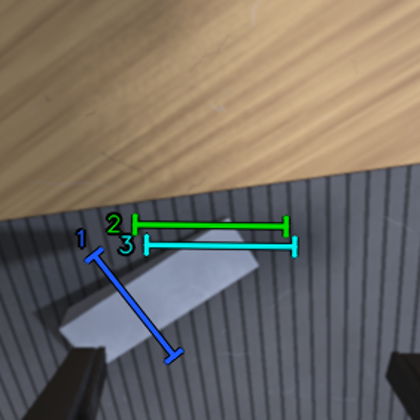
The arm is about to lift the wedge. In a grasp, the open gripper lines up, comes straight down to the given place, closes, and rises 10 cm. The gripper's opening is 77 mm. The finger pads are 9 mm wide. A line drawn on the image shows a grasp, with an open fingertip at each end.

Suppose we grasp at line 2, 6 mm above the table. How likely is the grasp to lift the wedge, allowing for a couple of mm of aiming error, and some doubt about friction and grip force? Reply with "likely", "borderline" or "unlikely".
unlikely
